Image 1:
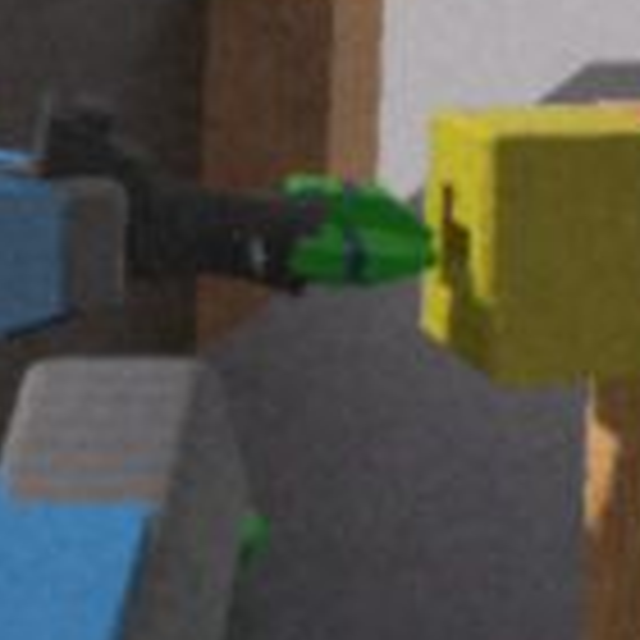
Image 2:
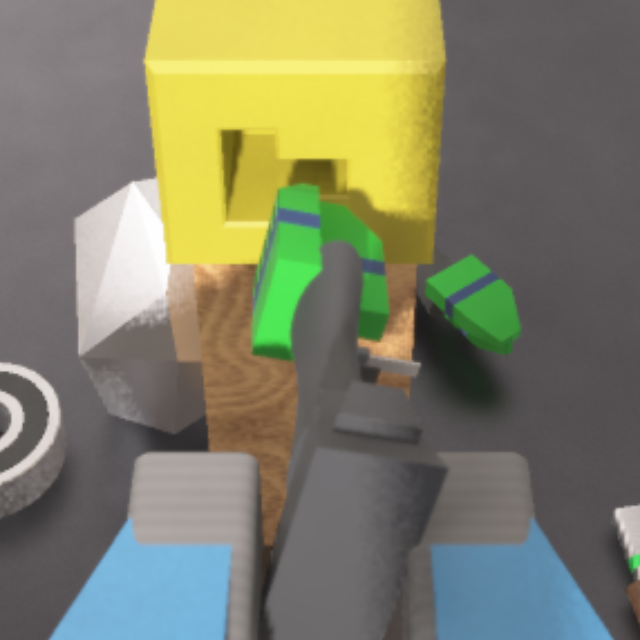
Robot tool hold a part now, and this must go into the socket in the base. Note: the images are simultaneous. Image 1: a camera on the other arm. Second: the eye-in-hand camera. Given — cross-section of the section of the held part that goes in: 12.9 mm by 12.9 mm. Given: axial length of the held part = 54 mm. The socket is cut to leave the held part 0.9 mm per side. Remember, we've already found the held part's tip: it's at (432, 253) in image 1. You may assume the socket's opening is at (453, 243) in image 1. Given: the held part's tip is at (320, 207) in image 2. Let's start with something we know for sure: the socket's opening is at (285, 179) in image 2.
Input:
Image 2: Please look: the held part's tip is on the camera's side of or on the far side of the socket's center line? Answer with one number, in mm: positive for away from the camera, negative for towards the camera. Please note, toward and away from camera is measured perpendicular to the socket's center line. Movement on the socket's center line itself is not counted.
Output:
+0.4
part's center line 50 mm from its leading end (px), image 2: (334, 548)
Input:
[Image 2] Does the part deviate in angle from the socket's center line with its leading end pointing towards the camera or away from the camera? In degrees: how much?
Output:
away, 8 deg
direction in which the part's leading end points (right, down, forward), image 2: [-0.03, -0.49, 0.87]
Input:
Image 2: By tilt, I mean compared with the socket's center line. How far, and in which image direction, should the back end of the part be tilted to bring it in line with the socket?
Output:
2° to the left
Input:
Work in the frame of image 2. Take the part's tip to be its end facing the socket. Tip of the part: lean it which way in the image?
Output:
Right
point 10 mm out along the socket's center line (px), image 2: (282, 238)
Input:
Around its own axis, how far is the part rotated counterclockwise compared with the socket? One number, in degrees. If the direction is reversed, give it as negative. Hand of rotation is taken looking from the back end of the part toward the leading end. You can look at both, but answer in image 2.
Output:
-14
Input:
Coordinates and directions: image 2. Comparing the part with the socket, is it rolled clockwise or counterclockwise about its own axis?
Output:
clockwise
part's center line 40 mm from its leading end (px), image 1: (137, 224)
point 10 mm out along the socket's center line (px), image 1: (383, 246)
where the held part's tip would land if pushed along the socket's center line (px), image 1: (462, 252)
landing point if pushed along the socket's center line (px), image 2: (320, 182)
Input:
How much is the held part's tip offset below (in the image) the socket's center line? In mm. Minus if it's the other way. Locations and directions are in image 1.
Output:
+1.3
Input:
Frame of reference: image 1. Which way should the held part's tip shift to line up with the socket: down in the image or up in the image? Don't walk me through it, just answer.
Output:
up
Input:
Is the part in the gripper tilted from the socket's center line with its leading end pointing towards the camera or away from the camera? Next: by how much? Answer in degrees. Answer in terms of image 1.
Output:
away, 3 deg
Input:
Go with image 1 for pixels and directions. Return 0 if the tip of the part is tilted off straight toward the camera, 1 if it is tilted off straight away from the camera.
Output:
1
